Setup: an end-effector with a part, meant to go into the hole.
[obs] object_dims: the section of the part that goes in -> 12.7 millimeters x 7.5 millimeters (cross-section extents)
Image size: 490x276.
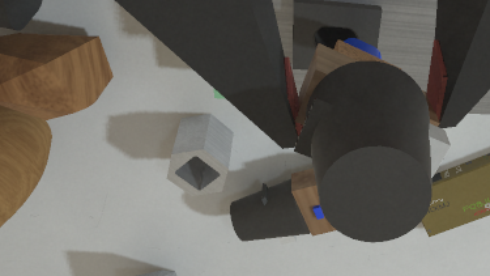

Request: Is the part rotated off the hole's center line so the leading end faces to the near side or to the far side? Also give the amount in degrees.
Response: 9° to the far side
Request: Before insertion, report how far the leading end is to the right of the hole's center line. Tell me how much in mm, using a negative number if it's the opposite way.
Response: +6.8
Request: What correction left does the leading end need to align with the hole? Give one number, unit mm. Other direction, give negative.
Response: +6.8
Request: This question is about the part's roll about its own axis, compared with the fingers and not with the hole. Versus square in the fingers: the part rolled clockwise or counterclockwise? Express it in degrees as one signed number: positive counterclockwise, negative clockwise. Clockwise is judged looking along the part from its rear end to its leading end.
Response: -30
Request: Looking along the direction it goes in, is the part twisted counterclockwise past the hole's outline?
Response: No.
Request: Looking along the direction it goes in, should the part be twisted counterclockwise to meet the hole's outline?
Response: Yes.
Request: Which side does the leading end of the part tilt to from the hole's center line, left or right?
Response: Right
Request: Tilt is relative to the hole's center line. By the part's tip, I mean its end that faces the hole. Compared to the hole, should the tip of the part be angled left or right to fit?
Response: Left.
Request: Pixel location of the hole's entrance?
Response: x=336, y=40
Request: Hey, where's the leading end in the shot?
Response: x=360, y=53
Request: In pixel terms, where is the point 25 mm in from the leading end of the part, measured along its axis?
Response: x=363, y=83
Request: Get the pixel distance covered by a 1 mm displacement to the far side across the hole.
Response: 3.1
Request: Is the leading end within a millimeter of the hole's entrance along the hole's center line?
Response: No
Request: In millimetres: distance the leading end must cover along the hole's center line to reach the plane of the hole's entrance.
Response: 9.9 mm
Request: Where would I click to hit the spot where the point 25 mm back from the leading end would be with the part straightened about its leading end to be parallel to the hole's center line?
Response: x=369, y=97
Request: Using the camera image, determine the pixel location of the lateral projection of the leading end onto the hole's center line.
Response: x=337, y=55
